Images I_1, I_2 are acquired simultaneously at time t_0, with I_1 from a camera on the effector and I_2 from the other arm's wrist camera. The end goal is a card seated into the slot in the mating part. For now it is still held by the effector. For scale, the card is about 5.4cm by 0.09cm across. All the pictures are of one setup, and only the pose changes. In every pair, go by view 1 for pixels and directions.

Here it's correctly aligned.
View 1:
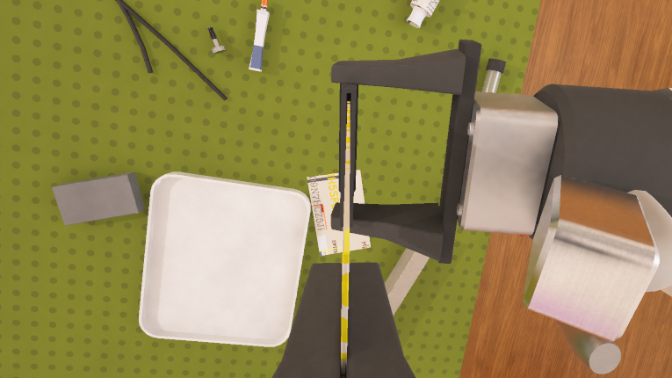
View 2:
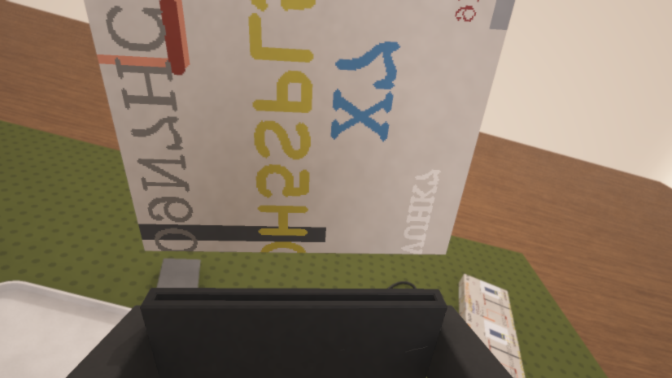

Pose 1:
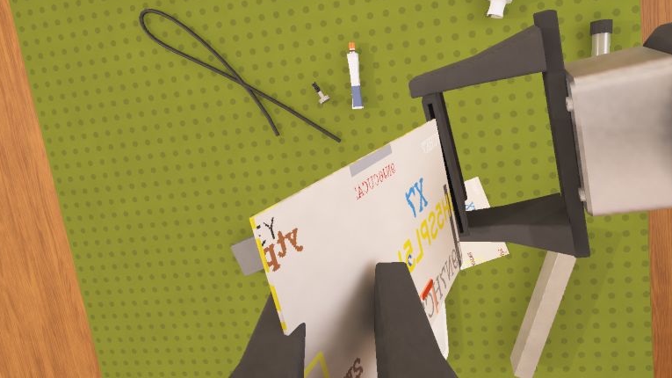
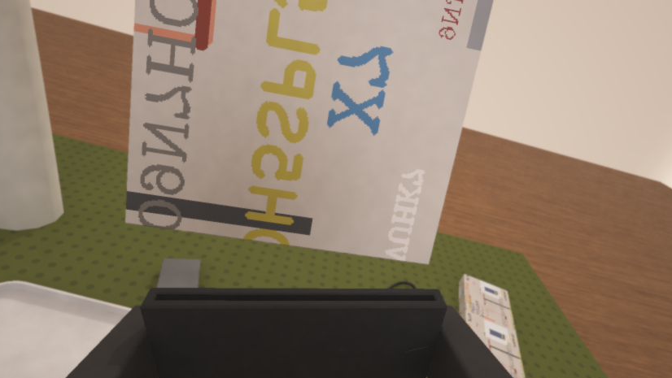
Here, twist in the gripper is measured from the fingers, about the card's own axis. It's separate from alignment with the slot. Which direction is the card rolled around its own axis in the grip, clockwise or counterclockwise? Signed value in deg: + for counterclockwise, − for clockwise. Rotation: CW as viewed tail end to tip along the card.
16.9

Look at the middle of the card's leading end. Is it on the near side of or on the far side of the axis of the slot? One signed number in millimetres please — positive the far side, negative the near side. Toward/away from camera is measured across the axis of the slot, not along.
3.0
